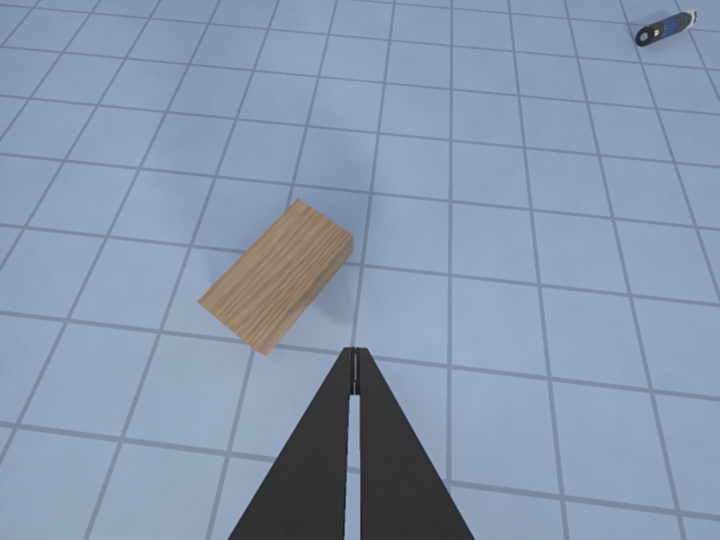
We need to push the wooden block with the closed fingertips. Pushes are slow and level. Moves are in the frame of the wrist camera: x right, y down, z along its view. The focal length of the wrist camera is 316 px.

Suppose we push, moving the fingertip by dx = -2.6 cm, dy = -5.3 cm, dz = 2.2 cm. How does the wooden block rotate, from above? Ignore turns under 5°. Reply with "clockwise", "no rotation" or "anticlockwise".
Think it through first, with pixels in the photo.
The push goes from (355, 350) to (308, 244).
In the photo, it goes mostly up.
The center of mass is at (283, 274).
The push's line passes right of the center of mass.
Pushing up, right of the center of mass, turns it counterclockwise.
Answer: anticlockwise
